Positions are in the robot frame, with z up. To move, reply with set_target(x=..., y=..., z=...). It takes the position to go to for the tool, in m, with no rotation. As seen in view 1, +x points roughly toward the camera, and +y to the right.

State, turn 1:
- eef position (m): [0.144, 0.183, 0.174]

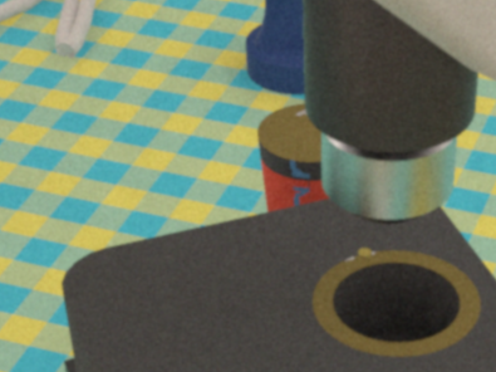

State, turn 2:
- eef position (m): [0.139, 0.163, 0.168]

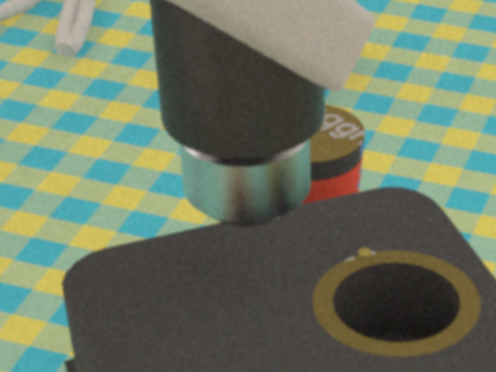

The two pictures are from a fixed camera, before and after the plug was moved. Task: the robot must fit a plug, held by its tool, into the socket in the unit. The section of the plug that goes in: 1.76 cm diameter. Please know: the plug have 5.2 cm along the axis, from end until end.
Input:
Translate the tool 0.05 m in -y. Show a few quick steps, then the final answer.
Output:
Now at [0.139, 0.163, 0.168]
Move by [0.000, -0.050, 0.000]
x: 0.139 + 0.000 = 0.139
y: 0.163 - 0.050 = 0.113
z: 0.168 + 0.000 = 0.168
Answer: set_target(x=0.139, y=0.113, z=0.168)
